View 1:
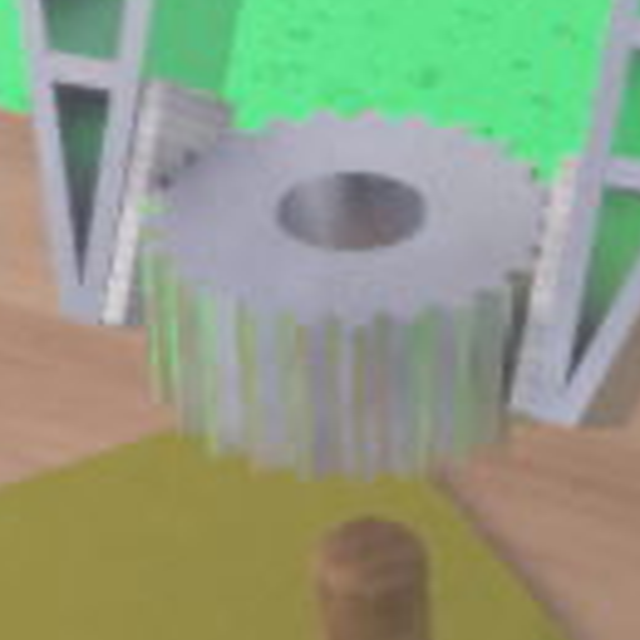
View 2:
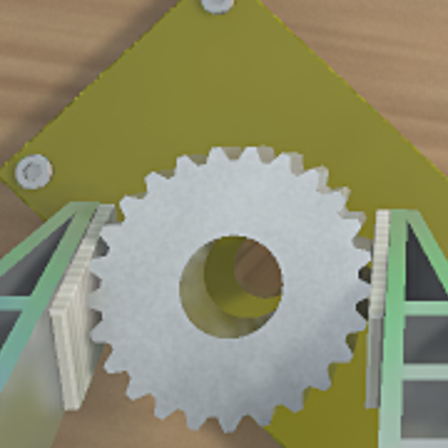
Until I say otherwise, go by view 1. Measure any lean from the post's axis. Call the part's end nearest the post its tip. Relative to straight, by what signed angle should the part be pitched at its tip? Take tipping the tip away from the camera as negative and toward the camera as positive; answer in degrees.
-2°
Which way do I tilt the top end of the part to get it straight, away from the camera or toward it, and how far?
Toward the camera, 2 degrees
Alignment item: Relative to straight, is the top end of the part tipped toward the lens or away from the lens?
The top end is tipped 2° away from the lens.
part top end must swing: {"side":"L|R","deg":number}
{"side":"L","deg":3}
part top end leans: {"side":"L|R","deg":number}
{"side":"R","deg":3}
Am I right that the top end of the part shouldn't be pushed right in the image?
Yes
